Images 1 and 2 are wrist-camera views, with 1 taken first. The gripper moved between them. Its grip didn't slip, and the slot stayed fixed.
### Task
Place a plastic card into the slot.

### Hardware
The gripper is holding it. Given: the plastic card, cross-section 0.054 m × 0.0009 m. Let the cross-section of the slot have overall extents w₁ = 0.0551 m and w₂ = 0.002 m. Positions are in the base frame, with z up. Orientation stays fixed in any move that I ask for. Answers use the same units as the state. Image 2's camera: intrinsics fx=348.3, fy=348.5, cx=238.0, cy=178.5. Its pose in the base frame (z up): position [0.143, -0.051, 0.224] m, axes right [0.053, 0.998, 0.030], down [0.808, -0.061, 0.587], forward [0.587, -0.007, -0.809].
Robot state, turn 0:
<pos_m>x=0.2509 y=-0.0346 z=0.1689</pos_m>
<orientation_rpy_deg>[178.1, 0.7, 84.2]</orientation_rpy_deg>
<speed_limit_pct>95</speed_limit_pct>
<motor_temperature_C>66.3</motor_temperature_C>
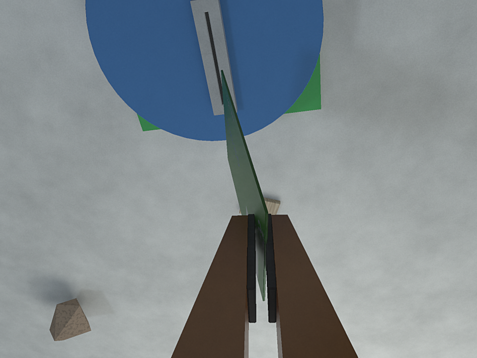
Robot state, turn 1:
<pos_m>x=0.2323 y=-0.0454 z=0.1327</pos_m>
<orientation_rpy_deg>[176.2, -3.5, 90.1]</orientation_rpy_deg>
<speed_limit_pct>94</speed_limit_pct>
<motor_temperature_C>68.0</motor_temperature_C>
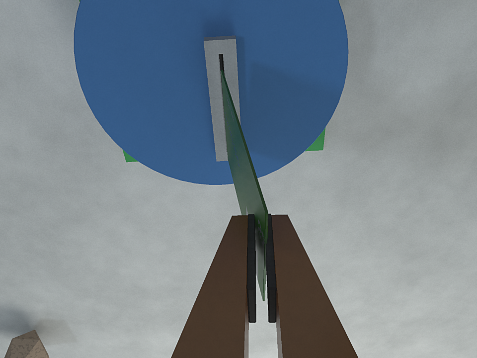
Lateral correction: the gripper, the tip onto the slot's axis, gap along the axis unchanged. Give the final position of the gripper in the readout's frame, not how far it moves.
x=0.2309 y=-0.0455 z=0.1327
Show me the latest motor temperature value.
68.0 C
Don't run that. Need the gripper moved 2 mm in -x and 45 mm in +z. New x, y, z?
x=0.2303 y=-0.0454 z=0.1777
